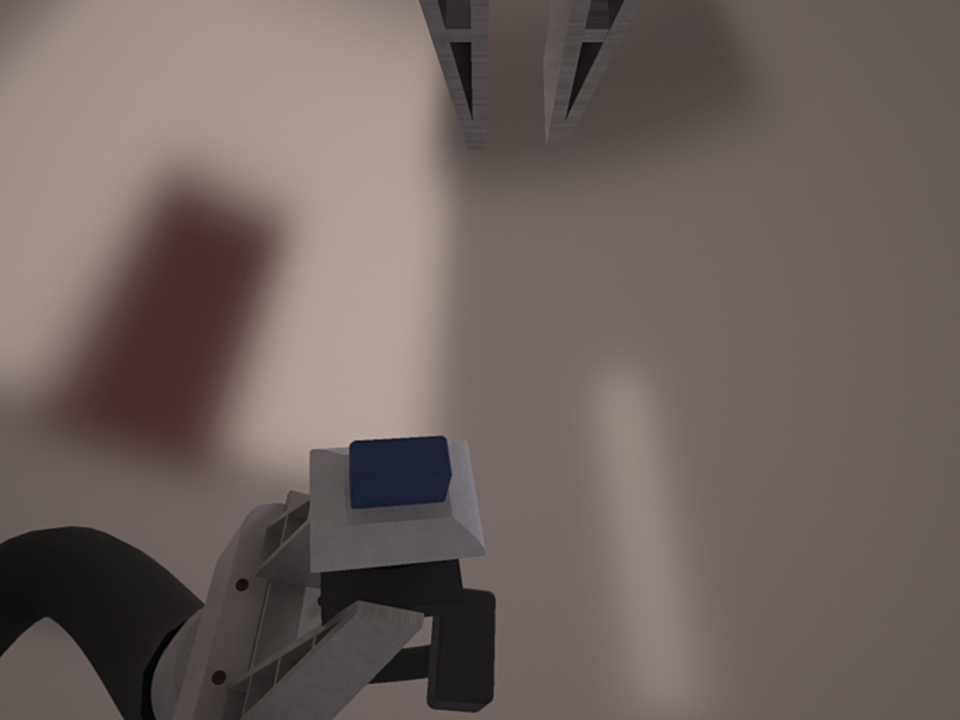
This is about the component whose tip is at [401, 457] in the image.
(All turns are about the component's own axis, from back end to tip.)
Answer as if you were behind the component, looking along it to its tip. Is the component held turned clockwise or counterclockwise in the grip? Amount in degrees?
clockwise, 11°
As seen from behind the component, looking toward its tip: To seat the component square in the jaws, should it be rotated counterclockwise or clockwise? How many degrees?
counterclockwise, 11°
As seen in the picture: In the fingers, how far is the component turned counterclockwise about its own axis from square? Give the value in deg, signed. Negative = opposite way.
11
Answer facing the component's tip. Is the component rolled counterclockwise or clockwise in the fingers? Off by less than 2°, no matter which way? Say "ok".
counterclockwise
